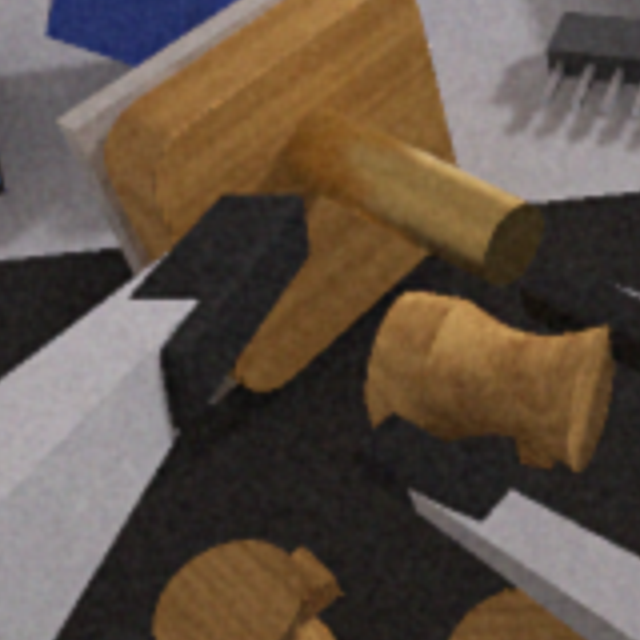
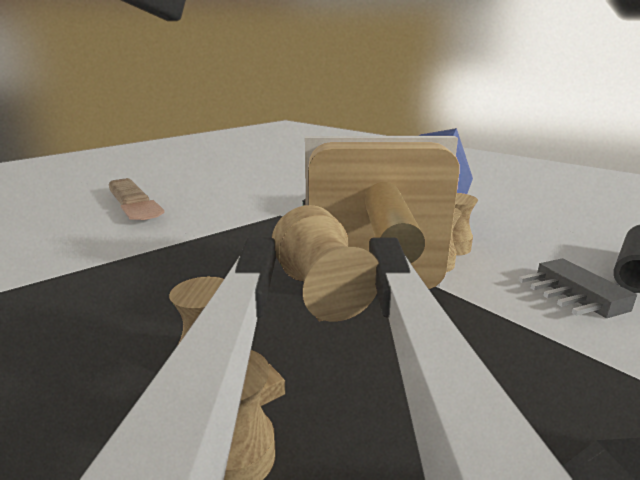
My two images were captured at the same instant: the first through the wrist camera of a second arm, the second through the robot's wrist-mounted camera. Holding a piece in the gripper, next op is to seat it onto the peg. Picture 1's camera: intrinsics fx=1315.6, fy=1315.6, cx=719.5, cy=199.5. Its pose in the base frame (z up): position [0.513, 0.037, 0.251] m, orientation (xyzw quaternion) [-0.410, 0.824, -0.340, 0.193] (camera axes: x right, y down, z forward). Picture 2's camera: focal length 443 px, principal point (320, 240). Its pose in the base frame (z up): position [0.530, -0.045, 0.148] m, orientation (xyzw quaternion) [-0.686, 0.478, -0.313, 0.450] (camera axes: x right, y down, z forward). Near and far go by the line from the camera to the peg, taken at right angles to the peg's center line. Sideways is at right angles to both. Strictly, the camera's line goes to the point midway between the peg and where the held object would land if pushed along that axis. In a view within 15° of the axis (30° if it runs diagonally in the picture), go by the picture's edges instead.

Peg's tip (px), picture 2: (401, 244)
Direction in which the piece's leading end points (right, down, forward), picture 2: [-0.34, -0.40, 0.85]
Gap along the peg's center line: 0.45 cm
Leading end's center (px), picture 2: (305, 237)

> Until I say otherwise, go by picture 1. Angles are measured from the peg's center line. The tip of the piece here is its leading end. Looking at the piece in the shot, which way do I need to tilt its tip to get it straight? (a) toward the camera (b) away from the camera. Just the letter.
b

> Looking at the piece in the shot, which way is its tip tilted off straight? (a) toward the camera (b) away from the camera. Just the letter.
a
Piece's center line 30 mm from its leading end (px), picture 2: (340, 282)
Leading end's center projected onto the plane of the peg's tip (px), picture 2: (305, 232)
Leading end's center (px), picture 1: (399, 362)

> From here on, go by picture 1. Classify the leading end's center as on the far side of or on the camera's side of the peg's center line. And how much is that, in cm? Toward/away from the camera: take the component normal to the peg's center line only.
Camera's side, 2.01 cm

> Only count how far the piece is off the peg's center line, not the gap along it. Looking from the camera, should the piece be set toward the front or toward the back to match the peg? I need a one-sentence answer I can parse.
It should be set toward the back.
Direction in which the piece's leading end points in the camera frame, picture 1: [-0.97, -0.15, 0.18]

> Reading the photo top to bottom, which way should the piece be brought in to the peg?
Toward the top
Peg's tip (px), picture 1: (514, 244)
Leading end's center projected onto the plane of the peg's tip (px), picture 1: (378, 350)
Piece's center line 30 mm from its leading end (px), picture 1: (581, 396)

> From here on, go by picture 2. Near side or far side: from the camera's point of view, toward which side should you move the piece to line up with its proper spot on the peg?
Far side

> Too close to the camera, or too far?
Too close.
